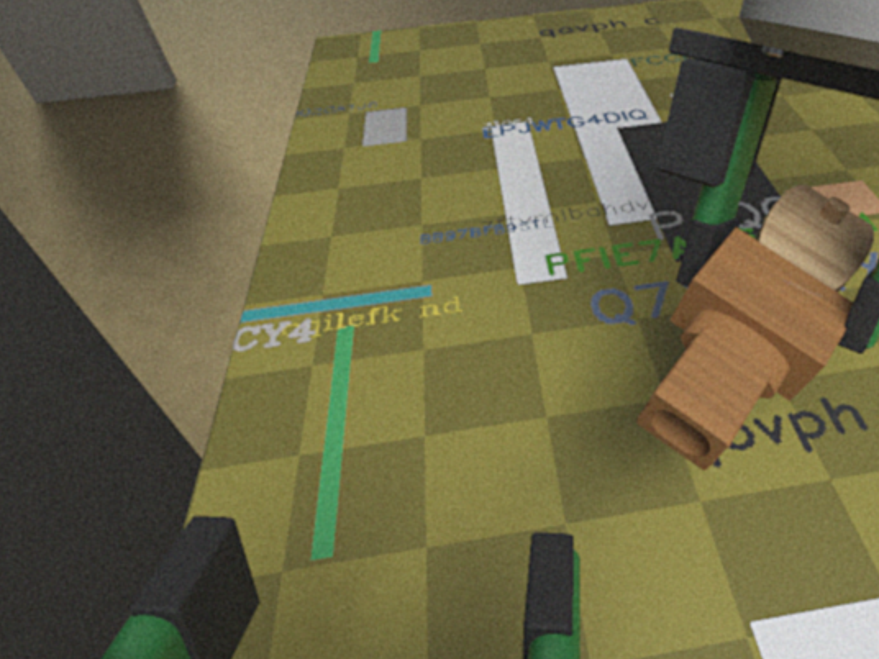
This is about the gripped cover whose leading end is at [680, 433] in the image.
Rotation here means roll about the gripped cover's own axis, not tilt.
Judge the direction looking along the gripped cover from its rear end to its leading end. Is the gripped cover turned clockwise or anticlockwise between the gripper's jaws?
Anticlockwise
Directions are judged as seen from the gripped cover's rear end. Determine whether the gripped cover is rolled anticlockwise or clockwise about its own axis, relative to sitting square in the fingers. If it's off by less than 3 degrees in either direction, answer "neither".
Anticlockwise
